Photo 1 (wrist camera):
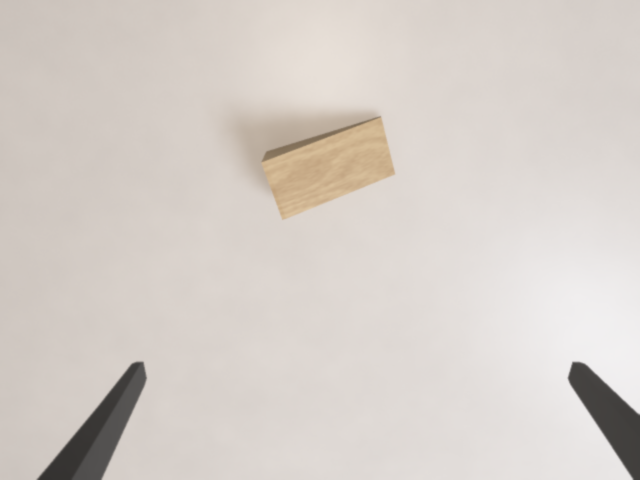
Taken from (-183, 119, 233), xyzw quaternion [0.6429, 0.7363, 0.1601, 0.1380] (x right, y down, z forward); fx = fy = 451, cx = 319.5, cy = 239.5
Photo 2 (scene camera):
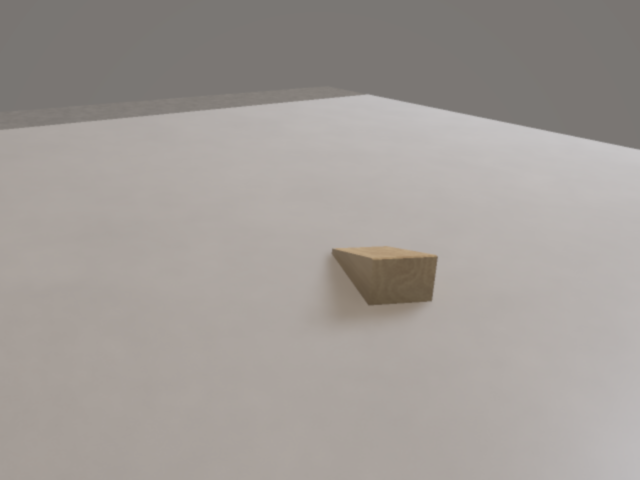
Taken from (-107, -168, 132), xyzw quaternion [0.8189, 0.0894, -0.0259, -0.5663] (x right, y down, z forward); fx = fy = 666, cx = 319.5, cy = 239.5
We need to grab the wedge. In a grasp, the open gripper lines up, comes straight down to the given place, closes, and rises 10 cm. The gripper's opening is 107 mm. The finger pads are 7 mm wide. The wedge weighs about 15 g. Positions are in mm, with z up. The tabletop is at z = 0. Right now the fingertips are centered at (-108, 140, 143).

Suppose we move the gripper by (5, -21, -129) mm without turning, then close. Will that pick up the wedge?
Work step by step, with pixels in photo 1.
Open fingertips: (192, 204) and (400, 204)
Their height above the table: 14 mm
Way in: clear.
The fingers overlap it by 8 mm from their tips.
They only catch its edge, so the first finger pushes it aside.
Answer: No.

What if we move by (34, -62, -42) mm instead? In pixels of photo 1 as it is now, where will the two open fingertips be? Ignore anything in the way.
(12, 347) and (310, 347)

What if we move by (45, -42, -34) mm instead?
(62, 391) and (362, 391)

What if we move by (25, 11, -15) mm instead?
(200, 404) and (550, 404)

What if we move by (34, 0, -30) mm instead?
(177, 390) and (489, 390)
